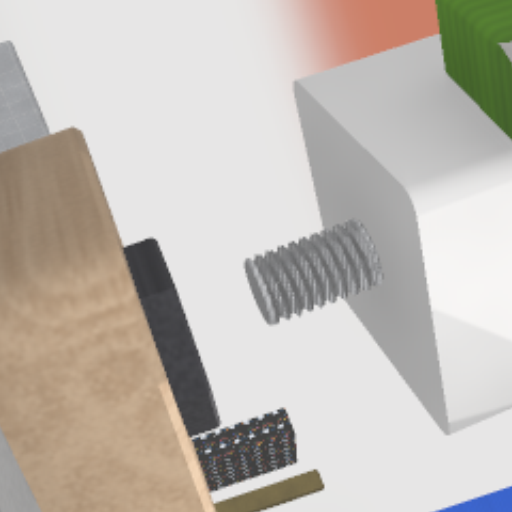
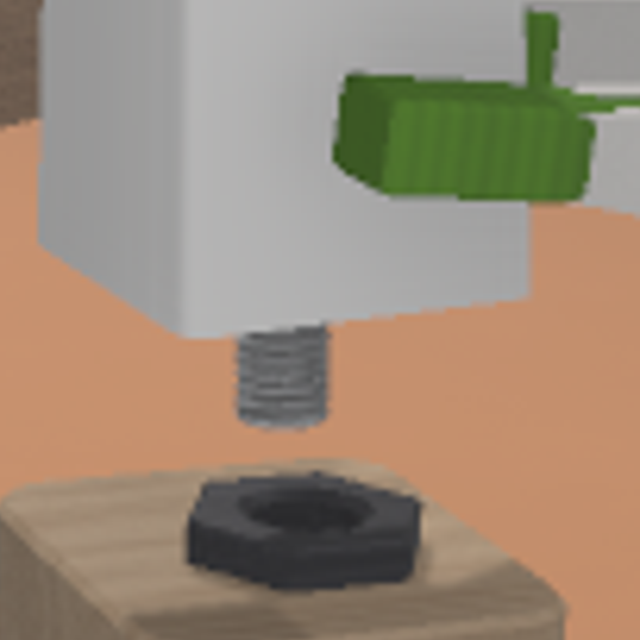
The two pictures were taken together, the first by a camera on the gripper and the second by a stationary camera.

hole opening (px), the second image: x=306, y=508
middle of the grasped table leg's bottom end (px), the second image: x=282, y=416
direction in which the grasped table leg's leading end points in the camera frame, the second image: [-0.06, 0.92, 0.38]
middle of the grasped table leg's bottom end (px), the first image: x=257, y=293
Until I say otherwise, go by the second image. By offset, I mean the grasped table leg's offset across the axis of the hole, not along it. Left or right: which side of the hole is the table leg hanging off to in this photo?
left
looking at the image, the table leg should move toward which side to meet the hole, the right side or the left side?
the right side
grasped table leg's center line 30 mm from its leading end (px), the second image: x=282, y=53
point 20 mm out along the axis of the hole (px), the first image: x=370, y=268
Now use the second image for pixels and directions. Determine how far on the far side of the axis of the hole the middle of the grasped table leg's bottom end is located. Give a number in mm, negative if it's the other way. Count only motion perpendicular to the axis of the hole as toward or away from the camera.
-1.1
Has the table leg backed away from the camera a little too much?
No
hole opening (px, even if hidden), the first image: x=188, y=331
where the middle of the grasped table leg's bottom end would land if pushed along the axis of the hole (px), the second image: x=278, y=511
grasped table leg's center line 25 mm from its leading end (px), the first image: x=476, y=210
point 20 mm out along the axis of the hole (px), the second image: x=317, y=275
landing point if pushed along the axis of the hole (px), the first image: x=183, y=318
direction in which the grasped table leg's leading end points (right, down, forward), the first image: [-0.94, 0.35, 0.01]
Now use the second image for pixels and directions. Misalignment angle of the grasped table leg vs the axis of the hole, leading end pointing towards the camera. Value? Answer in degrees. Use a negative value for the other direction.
-1
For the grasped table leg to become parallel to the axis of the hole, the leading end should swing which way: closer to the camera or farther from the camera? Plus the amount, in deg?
closer, 1°
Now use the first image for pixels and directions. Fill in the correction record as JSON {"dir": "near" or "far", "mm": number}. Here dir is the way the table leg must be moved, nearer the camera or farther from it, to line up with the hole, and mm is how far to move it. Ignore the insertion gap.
{"dir": "near", "mm": 2.0}
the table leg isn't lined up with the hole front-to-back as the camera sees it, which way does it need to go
forward, toward the camera
